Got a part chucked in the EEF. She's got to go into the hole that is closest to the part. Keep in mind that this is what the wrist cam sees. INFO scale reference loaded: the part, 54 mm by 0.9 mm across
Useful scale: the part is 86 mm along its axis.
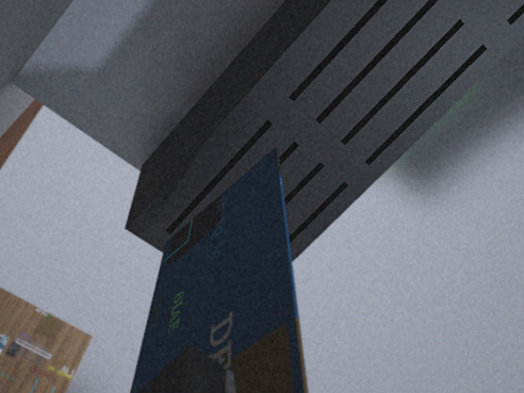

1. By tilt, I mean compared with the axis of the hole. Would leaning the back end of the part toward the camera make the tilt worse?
No

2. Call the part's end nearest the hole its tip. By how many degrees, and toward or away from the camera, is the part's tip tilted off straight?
8 degrees, toward the camera.

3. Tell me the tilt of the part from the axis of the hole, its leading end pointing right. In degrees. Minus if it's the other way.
7

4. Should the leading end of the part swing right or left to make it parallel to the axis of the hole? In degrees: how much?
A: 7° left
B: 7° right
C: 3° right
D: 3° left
A

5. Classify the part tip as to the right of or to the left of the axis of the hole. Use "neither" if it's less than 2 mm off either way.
neither

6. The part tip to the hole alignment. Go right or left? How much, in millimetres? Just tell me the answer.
0 mm

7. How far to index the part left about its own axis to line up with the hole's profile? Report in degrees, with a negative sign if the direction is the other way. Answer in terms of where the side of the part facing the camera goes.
1

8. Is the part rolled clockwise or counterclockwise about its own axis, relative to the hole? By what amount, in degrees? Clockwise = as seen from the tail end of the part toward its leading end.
1° clockwise

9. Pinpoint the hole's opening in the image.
[217, 179]

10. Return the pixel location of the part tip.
[217, 198]

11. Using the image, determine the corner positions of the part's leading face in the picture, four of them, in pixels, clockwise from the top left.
[167, 240], [272, 148], [274, 150], [170, 241]

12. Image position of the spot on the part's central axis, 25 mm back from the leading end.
[212, 258]

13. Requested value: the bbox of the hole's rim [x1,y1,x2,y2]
[165, 119, 273, 234]

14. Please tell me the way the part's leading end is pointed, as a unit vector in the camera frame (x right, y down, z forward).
[0.03, -0.45, 0.89]

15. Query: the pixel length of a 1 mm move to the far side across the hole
2.5

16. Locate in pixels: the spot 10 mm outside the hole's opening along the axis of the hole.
[218, 194]

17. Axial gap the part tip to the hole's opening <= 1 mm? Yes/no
no

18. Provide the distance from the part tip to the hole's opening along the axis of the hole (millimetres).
12

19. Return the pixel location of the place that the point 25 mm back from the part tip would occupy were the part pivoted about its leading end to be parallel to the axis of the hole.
[222, 248]

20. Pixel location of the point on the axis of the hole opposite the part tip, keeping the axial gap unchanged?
[219, 196]

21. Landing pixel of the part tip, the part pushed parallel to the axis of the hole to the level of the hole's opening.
[216, 180]

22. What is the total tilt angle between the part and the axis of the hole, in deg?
11
